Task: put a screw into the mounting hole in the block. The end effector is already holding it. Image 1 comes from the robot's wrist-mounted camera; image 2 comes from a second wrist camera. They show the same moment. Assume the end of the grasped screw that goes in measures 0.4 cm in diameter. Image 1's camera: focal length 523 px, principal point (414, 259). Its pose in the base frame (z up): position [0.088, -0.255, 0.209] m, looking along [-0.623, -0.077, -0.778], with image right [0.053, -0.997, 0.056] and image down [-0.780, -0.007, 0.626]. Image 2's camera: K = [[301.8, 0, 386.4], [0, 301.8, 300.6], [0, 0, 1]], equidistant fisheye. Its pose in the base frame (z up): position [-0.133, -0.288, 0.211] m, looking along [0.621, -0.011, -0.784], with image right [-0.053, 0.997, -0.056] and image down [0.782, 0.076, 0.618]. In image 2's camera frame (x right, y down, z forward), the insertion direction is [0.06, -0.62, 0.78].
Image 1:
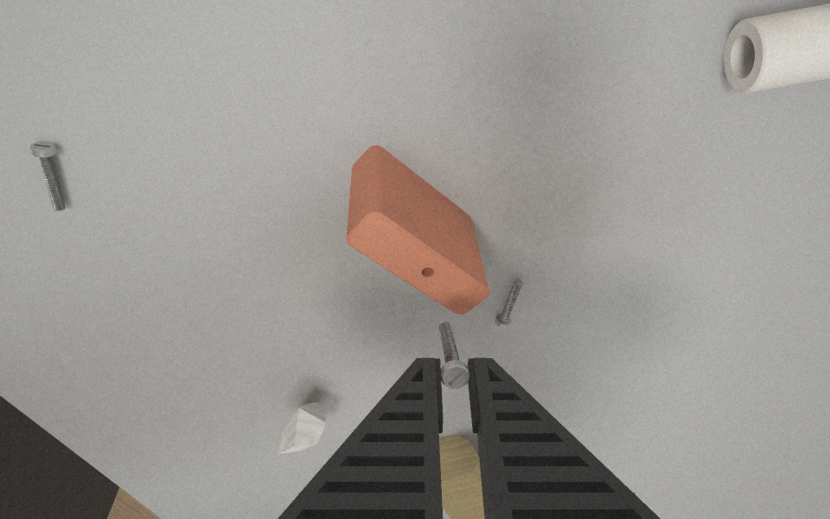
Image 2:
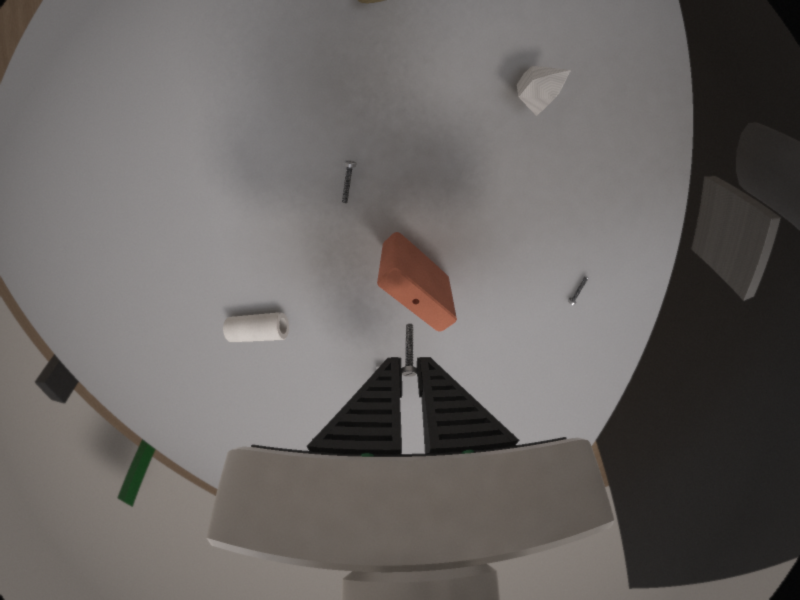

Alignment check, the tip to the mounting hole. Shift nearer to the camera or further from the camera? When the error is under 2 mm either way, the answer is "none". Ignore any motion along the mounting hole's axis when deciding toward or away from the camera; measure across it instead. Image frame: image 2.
further

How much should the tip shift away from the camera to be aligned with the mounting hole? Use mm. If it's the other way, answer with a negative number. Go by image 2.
2.9

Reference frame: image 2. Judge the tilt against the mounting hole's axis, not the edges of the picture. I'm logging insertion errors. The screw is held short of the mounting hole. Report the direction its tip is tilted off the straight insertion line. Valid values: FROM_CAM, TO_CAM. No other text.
TO_CAM

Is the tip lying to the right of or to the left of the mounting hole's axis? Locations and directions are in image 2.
left

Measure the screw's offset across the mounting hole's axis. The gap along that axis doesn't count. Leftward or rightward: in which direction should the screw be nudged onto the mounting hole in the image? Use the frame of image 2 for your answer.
Rightward

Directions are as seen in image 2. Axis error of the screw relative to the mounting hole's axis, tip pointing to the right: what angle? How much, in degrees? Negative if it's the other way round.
1

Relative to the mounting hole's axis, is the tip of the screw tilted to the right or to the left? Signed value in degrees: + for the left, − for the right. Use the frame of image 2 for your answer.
-1

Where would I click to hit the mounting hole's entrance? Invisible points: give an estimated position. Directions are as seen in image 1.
(427, 272)

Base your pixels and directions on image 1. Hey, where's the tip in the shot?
(445, 326)

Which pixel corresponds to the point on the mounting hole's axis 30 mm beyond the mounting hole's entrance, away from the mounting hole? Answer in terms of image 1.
(435, 338)

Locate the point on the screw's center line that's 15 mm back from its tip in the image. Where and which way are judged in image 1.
(450, 353)

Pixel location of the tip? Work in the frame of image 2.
(409, 325)

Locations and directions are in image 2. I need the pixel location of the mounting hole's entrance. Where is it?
(415, 301)

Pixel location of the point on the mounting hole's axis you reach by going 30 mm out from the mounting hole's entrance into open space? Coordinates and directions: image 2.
(416, 338)

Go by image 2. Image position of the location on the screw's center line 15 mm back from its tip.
(409, 351)

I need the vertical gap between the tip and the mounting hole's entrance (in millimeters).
23.0

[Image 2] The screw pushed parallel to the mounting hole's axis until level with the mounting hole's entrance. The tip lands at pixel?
(409, 297)

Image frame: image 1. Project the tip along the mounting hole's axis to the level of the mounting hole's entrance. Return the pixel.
(438, 277)
